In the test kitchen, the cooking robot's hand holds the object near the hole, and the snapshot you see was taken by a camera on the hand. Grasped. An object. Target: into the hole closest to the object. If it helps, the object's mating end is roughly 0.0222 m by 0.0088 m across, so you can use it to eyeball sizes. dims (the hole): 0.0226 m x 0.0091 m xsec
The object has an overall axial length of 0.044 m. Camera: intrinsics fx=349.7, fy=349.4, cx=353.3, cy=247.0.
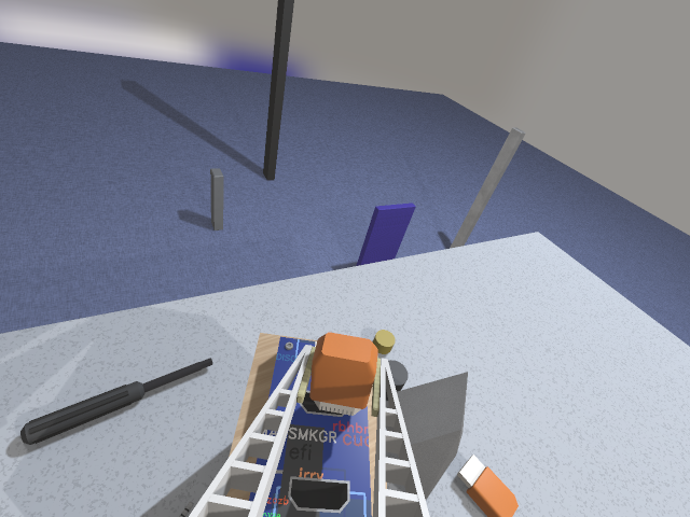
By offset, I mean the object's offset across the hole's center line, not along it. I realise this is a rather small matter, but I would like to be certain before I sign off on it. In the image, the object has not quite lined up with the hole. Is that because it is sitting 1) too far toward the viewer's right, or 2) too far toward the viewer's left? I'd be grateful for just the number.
1

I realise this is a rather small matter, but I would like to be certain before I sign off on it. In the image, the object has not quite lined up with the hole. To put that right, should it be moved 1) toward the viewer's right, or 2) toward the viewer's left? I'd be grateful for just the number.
2

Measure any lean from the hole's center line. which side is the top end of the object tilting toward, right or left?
left

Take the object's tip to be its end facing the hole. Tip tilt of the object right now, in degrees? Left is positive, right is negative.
-6.4°

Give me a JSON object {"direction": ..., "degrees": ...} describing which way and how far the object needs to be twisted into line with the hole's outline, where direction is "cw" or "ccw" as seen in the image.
{"direction": "ccw", "degrees": 7.7}

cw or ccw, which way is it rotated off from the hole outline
cw

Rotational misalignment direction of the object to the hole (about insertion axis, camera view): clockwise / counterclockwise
clockwise

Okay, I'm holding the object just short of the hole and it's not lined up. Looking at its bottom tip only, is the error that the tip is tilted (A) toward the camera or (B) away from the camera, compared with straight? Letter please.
B

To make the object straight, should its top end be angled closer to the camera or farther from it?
It should be angled farther from the camera.

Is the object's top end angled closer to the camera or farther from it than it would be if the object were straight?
It's angled closer to the camera.
